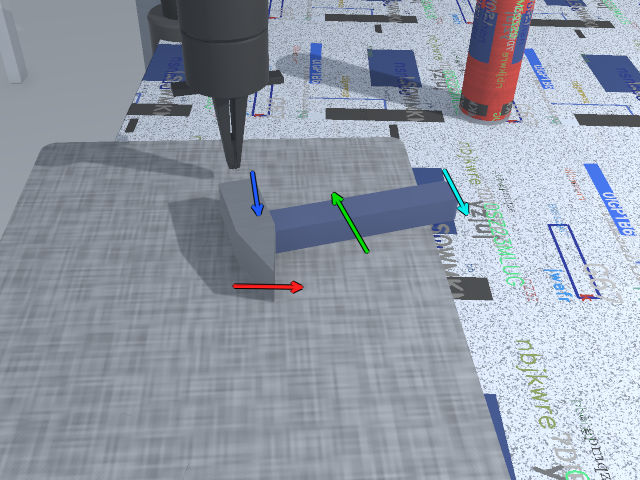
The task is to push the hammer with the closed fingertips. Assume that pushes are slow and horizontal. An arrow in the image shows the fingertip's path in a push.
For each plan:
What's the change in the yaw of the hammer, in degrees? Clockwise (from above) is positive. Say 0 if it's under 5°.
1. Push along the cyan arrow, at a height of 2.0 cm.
15
